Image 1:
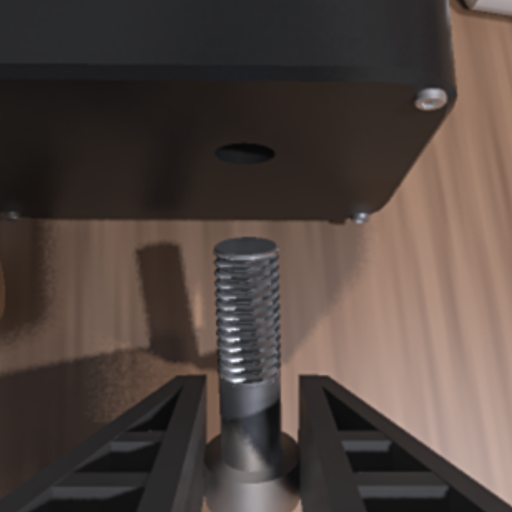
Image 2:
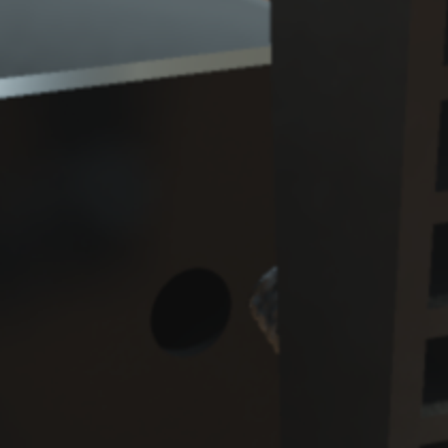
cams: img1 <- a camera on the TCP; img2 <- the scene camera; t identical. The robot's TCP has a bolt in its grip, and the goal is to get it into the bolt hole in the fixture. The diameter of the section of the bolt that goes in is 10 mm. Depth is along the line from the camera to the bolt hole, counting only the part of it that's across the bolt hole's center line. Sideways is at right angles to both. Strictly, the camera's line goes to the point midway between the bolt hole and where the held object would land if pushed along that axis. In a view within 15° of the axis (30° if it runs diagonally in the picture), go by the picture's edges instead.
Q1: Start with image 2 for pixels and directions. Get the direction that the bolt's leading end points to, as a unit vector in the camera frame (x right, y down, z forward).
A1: [-0.37, -0.70, 0.61]
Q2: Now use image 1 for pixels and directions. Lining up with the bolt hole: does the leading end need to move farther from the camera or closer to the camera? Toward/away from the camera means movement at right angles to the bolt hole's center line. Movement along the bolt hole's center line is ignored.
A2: farther
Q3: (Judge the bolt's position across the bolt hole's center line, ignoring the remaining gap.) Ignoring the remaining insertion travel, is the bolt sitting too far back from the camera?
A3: No.
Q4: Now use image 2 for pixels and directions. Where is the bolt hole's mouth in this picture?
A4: (191, 312)
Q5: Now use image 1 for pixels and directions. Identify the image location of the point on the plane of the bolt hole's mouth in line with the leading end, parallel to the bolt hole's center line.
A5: (247, 134)
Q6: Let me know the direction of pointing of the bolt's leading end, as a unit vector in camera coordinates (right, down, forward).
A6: [-0.02, -0.98, -0.20]
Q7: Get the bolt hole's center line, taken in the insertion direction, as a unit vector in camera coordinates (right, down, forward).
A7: [0.00, -0.95, 0.31]
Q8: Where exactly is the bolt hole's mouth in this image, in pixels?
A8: (245, 154)
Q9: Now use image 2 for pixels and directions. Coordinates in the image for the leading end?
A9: (288, 284)
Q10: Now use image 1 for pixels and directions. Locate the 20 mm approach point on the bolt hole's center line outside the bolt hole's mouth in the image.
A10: (243, 271)
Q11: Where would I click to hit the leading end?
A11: (246, 245)
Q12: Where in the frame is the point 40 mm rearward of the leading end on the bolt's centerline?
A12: (252, 484)
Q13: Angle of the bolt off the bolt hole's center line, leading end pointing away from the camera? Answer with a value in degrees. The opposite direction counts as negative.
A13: -29.8
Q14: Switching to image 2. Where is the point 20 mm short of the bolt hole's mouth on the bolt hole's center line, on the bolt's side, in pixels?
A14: (293, 372)
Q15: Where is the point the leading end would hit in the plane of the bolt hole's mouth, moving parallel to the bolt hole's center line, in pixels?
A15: (197, 234)
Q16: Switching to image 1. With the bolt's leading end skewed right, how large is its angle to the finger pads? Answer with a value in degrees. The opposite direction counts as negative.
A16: -1.7
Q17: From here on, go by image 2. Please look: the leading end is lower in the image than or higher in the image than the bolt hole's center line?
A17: higher
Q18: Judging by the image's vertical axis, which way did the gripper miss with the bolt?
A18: Up
